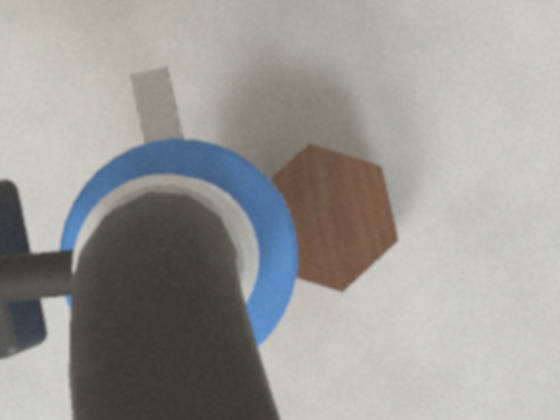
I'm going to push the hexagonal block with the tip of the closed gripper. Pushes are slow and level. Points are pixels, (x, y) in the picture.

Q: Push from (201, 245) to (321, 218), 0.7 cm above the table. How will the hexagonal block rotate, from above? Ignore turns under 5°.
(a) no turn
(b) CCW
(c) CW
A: a
